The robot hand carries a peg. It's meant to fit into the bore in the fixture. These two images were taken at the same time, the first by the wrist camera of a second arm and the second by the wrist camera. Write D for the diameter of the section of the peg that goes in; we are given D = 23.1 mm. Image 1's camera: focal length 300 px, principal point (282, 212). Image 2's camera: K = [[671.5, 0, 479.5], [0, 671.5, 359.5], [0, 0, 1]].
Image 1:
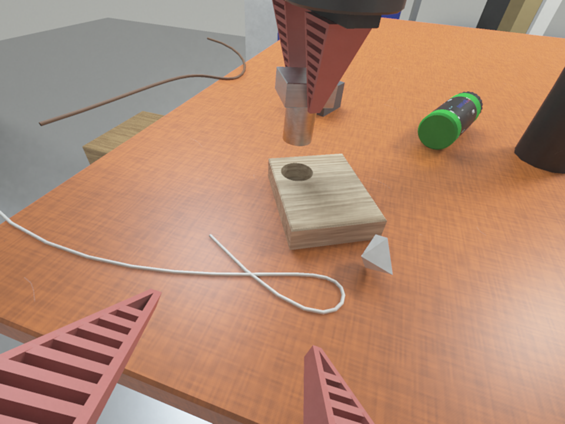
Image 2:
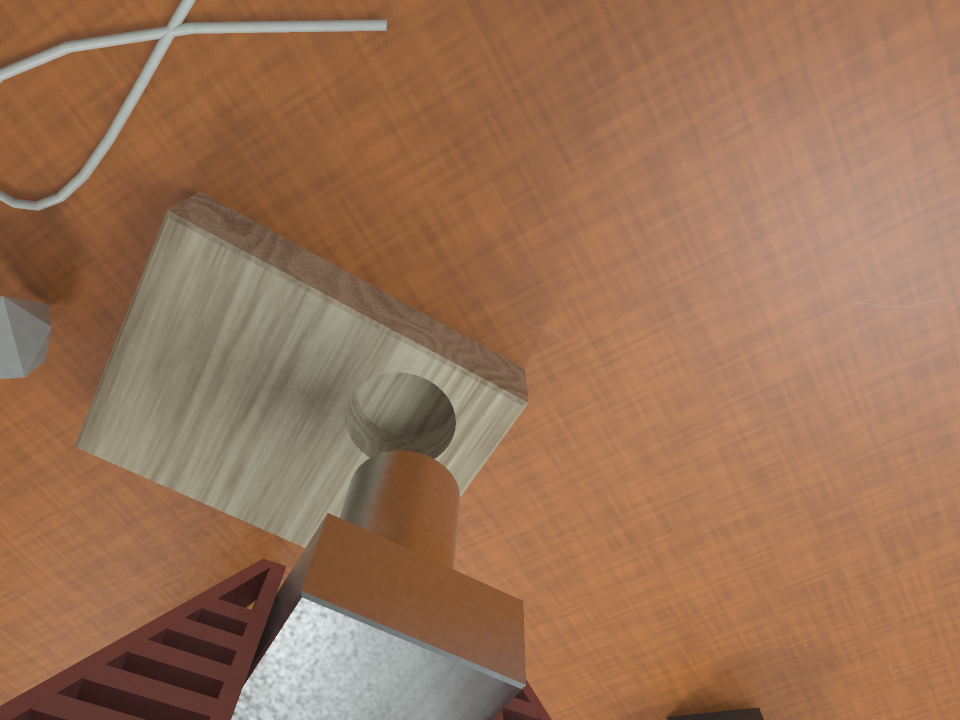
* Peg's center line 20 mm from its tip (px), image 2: (390, 567)
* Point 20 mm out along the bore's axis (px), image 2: (390, 469)
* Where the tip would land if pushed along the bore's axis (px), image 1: (294, 169)
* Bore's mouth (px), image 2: (400, 421)
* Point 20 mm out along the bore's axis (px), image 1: (299, 150)
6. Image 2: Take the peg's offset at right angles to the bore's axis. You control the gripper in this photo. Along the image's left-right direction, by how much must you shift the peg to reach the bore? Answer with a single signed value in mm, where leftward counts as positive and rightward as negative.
+4.1 mm
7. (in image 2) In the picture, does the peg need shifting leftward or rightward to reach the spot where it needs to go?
It needs shifting leftward.
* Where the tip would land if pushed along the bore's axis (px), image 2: (417, 424)
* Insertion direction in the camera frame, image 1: [-0.05, 0.74, 0.67]
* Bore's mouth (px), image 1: (296, 171)
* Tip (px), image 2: (404, 495)
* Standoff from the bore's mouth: 28.4 mm
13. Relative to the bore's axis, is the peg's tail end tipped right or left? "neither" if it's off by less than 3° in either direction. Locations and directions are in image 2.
neither
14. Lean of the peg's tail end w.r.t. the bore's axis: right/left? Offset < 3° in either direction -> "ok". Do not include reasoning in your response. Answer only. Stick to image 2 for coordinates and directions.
ok
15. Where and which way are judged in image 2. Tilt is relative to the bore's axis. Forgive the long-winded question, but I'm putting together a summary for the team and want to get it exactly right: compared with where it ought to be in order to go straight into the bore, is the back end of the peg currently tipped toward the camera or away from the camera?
Away
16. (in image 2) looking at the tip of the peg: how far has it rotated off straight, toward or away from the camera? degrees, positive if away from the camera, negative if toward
-3°
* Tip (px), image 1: (297, 138)
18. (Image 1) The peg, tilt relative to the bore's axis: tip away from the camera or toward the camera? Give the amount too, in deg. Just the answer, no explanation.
1° toward
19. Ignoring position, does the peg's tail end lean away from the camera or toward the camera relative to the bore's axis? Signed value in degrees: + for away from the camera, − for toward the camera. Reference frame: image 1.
1
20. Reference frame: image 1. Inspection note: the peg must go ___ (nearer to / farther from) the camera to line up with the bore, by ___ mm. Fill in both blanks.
Nearer to, 3.3 mm
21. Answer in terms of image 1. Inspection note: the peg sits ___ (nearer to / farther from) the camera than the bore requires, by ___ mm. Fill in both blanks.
Farther from, 3.3 mm
